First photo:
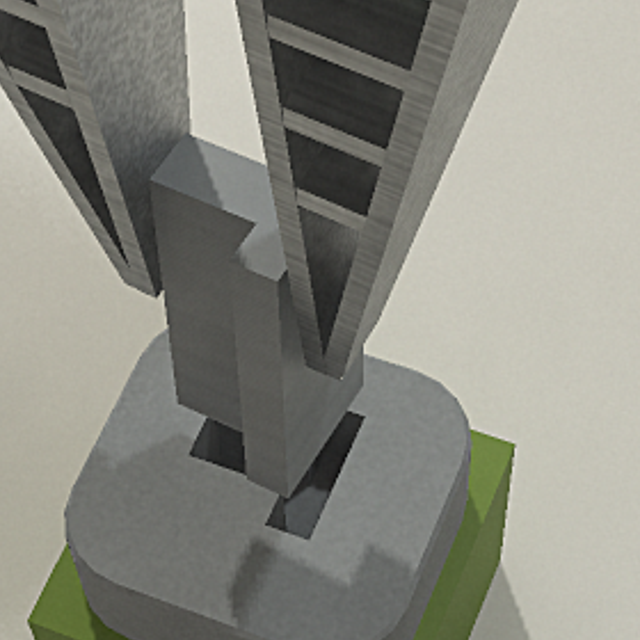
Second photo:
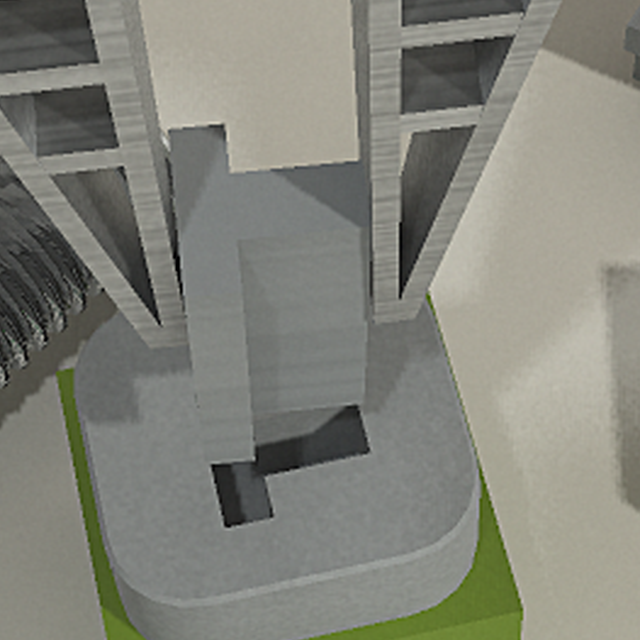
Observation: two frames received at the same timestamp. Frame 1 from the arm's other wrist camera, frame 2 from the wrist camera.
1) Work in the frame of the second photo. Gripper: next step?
Swing the held object's upper end 5° away from the camera, pivoting on its lower end. Turn it 7° counterclockwise, as seen from its upper end. Shift the held object 0.8 mm towards the camera. Then push it straight in.
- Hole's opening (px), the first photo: (268, 453)
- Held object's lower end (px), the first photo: (258, 411)
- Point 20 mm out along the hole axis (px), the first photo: (256, 347)
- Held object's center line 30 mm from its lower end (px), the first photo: (244, 197)
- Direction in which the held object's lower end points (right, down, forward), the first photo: [0.05, 0.53, 0.85]
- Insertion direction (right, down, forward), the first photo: [0.07, 0.45, 0.89]
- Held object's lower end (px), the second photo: (279, 382)
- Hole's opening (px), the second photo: (286, 442)
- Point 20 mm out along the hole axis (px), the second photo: (272, 327)
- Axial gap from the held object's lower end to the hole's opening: 9.7 mm
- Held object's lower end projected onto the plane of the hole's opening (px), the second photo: (285, 435)
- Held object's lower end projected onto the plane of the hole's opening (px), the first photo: (264, 459)
